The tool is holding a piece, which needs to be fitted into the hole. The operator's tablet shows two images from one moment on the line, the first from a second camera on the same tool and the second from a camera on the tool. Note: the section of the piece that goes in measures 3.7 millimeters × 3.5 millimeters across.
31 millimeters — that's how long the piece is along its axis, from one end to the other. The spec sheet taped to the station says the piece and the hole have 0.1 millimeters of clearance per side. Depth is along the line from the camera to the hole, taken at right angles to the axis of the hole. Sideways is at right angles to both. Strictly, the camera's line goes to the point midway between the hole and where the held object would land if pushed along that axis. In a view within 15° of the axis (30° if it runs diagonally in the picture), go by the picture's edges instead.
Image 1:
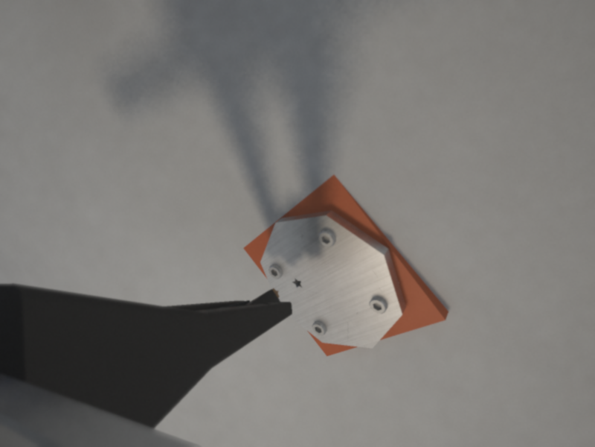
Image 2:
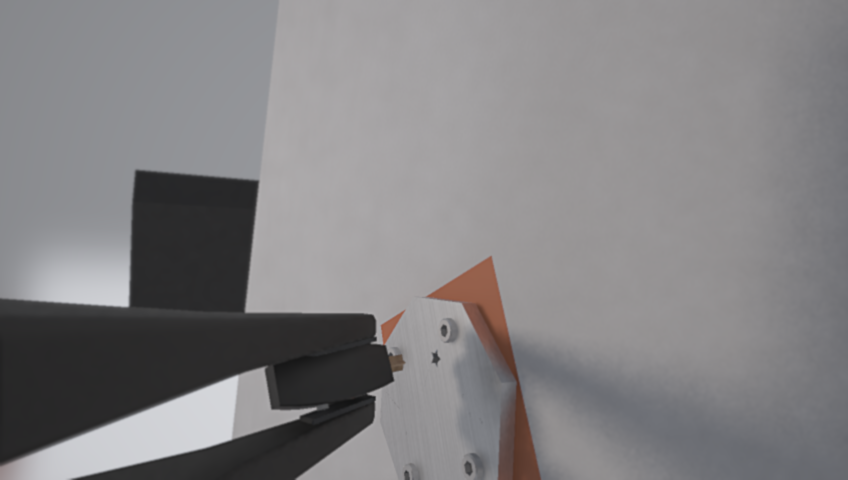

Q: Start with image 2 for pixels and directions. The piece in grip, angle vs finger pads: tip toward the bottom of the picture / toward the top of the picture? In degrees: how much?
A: Up, 2°
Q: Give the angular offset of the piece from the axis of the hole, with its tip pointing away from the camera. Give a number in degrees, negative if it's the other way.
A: 5
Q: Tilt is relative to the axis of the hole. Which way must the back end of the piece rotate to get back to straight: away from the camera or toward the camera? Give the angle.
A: Away from the camera, 5°
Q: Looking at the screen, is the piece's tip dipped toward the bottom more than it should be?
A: No
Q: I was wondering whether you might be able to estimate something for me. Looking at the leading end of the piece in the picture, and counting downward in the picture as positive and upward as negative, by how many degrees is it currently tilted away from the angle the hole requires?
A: -6°
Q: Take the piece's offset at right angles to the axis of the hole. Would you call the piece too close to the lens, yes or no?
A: Yes
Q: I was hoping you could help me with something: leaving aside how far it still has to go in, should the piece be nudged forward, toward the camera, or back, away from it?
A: back
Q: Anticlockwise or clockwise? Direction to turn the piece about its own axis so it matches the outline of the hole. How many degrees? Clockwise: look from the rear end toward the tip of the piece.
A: Anticlockwise, 1°
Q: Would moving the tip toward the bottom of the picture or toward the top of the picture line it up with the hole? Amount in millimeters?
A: 0 mm
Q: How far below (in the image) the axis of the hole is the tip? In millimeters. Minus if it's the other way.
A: 0
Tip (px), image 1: (275, 292)
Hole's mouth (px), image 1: (297, 283)
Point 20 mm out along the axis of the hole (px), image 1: (265, 315)
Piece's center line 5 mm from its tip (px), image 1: (267, 299)
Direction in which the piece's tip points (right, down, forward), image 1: [0.49, -0.31, 0.82]
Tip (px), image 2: (401, 361)
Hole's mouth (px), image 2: (435, 358)
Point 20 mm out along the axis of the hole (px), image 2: (361, 362)
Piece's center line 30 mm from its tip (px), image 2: (275, 386)
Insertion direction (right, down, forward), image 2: [0.85, 0.07, 0.52]
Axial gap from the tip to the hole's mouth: 12 mm
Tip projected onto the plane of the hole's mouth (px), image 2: (443, 359)
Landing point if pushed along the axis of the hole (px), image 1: (293, 275)
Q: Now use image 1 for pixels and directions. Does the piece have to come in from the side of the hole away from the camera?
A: No
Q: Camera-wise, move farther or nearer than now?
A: Farther
